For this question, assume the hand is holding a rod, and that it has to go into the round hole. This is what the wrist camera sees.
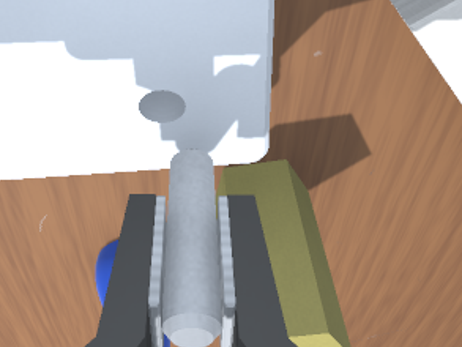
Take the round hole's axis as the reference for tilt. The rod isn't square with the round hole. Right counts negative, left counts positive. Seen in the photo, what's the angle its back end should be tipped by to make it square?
-2°
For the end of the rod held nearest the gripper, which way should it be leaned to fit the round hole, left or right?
right
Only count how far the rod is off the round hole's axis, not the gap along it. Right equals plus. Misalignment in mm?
6.6 mm
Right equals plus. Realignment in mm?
-6.6 mm
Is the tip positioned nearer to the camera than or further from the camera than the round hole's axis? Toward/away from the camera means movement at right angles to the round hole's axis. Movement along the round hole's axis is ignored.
Further
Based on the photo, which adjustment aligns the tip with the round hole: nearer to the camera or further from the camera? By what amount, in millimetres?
Nearer, 14.6 mm
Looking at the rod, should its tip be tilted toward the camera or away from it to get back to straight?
toward
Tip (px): (191, 159)
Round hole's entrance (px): (162, 107)
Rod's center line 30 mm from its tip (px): (191, 298)
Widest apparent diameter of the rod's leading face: 30 px
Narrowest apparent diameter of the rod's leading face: 21 px
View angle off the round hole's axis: 48°
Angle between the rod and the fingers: 0°
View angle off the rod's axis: 50°
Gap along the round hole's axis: 2.8 mm
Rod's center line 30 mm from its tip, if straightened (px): (197, 304)
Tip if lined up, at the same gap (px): (161, 117)
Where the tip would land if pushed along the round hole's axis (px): (191, 148)
